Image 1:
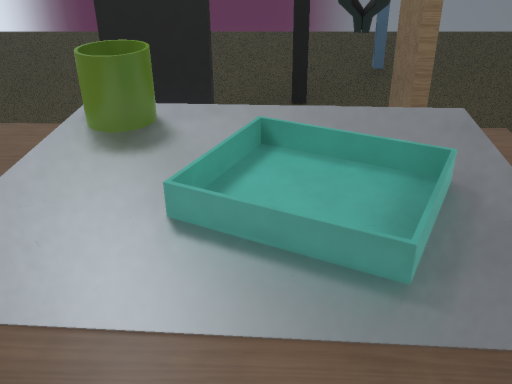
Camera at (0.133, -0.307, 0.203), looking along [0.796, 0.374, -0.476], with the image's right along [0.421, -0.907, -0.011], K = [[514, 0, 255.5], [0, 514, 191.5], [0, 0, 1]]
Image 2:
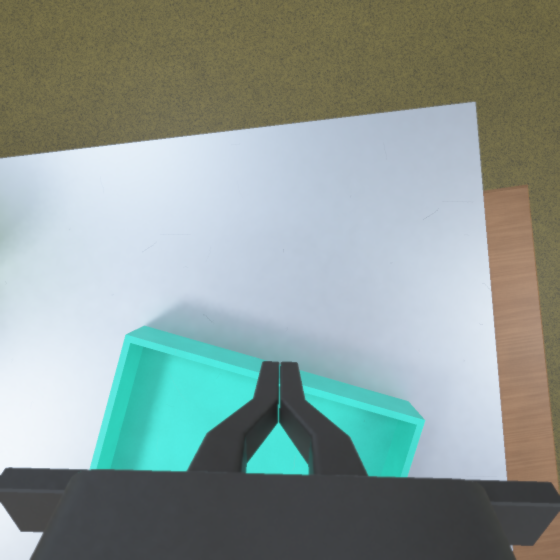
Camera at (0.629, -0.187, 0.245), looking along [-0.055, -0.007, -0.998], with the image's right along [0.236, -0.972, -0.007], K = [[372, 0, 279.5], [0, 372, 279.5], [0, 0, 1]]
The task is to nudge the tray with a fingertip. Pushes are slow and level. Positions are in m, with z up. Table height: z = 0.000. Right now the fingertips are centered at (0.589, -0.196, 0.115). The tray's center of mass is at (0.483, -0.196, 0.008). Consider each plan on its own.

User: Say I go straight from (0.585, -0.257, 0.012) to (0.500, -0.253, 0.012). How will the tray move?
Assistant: It slides, and turns clockwise by about 25° (seen from above).

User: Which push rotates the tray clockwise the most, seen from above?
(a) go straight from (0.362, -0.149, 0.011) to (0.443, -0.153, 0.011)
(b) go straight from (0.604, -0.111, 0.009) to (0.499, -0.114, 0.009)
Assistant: (a)

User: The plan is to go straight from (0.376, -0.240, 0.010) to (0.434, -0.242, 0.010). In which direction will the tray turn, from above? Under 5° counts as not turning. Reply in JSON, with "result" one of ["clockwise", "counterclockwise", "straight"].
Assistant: {"result": "counterclockwise"}

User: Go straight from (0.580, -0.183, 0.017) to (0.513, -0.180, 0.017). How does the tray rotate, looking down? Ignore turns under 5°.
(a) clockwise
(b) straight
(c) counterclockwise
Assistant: c

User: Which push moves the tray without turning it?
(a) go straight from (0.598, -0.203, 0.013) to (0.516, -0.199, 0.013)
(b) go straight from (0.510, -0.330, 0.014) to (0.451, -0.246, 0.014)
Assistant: (a)

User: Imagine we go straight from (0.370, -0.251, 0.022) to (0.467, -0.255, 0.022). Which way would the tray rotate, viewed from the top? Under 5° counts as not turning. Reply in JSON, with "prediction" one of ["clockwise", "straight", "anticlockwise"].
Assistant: {"prediction": "anticlockwise"}

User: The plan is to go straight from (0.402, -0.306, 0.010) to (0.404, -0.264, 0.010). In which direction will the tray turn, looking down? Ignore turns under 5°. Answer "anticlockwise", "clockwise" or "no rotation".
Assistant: clockwise

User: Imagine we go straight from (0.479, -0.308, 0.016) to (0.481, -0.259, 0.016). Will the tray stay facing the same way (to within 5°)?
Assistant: Yes.

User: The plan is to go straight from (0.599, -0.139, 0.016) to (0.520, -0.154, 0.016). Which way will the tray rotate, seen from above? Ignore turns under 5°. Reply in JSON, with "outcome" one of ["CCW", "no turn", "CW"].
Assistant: {"outcome": "CCW"}

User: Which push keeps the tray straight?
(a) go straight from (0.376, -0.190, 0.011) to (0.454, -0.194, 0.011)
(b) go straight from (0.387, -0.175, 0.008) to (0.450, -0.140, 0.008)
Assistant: (a)
